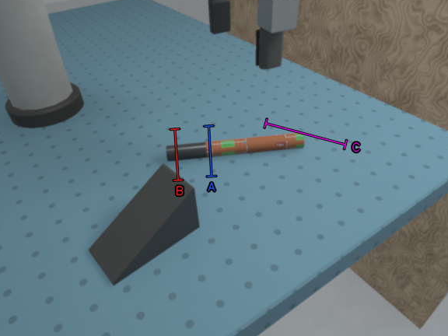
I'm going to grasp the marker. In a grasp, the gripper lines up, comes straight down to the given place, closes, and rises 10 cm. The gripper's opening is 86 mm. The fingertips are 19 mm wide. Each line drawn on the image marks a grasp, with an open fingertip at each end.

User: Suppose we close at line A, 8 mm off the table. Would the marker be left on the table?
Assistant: No.
